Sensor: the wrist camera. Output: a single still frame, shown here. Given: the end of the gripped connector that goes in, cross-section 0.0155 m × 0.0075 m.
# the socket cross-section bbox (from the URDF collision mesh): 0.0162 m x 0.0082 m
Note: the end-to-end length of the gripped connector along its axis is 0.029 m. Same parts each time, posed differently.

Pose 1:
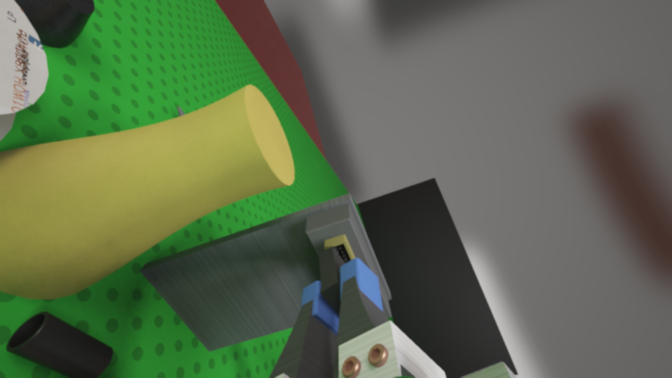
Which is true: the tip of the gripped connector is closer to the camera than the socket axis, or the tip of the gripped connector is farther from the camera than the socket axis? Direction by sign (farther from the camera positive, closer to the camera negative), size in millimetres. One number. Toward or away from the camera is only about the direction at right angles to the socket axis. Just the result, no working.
-0.5

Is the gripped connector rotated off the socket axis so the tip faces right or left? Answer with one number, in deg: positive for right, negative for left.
-4

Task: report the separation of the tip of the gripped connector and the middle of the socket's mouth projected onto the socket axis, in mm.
2.3

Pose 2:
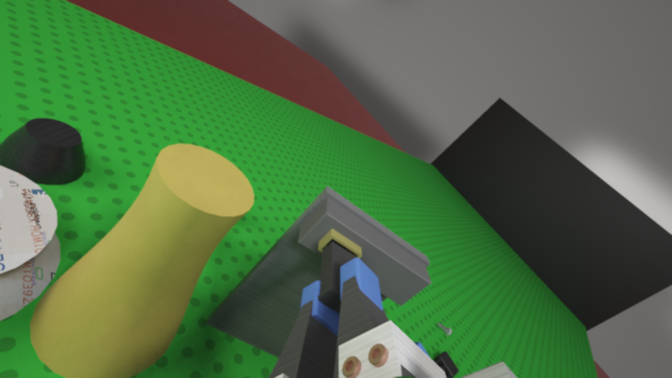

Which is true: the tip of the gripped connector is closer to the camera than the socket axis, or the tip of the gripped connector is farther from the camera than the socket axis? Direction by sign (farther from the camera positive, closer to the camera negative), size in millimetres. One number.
0.0

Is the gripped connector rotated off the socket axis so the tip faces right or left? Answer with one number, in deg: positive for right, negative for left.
0

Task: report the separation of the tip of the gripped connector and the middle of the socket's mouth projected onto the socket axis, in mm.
1.2

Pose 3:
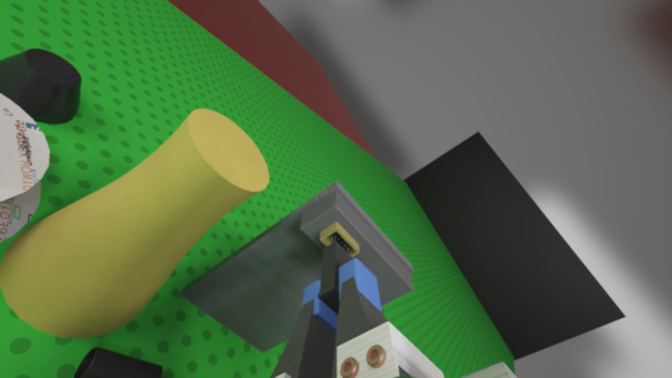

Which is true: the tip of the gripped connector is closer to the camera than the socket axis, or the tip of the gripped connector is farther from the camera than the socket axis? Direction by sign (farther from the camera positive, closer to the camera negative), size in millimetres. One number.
-0.1

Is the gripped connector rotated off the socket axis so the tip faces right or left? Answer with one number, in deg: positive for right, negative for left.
0

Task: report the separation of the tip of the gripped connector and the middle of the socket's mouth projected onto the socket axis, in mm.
6.5

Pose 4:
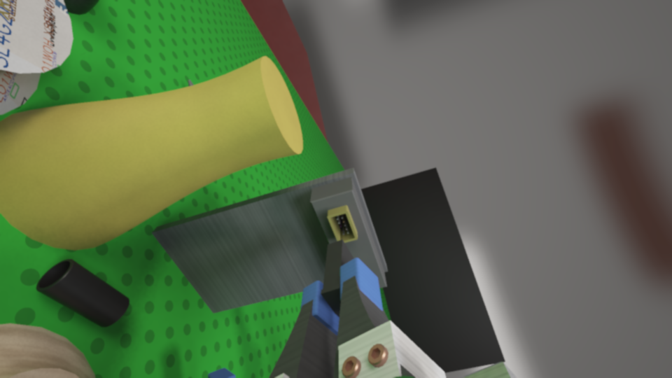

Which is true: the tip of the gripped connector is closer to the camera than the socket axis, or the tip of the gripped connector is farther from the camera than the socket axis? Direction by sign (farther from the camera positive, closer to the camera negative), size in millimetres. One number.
1.9

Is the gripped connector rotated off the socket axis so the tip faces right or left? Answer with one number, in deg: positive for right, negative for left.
3

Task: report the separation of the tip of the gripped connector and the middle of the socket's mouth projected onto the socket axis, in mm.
17.3

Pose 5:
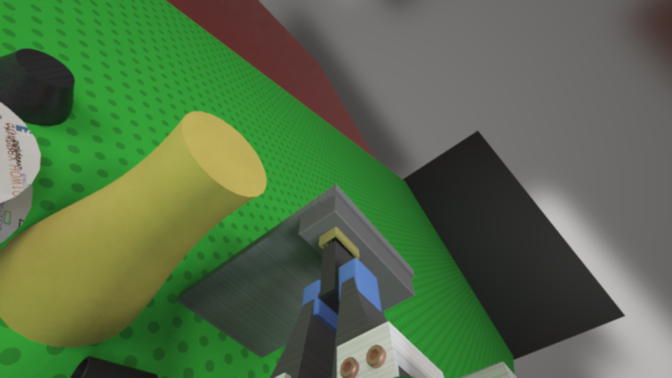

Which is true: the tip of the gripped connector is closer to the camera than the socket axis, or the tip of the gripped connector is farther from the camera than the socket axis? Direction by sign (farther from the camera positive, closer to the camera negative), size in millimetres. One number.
0.0

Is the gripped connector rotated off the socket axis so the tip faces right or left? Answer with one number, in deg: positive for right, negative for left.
0

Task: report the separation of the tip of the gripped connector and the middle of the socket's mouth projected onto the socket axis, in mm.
2.3

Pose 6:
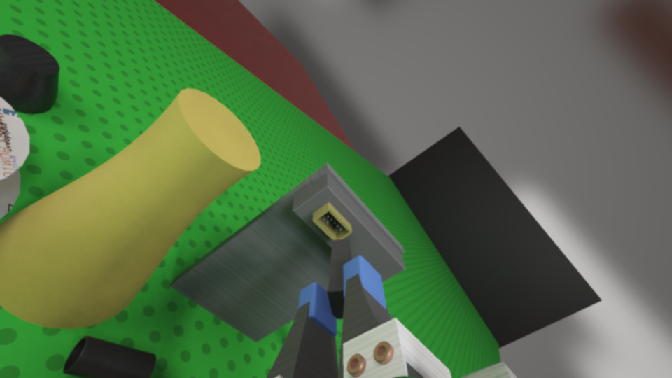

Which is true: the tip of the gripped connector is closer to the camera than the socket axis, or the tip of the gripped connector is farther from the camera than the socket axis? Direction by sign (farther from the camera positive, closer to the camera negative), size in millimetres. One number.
5.6

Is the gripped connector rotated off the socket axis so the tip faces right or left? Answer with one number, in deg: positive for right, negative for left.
6

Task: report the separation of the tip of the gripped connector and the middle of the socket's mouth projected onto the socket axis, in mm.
12.8

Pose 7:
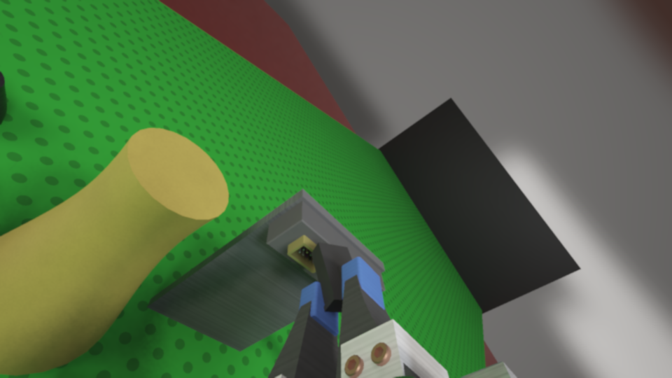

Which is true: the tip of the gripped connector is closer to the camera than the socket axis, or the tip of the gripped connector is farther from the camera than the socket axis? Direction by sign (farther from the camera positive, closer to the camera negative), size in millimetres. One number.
-7.1

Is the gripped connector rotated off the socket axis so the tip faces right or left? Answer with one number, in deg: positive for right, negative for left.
-11

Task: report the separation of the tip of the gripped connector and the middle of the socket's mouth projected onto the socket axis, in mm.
1.7

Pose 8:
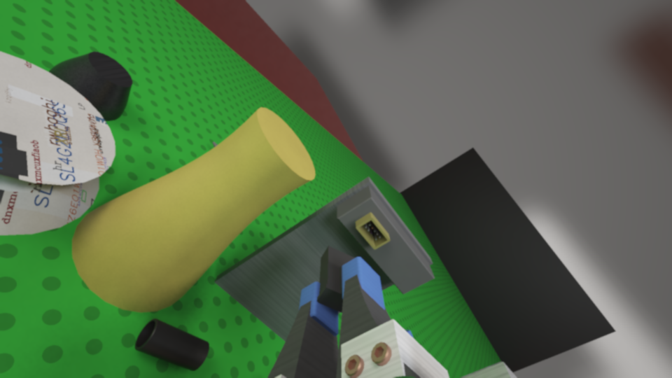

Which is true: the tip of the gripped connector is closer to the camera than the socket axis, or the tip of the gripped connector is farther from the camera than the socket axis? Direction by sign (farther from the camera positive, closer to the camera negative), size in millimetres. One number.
-5.4

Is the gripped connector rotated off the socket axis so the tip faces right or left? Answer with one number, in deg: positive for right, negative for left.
-1

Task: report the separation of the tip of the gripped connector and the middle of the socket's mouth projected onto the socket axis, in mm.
24.5
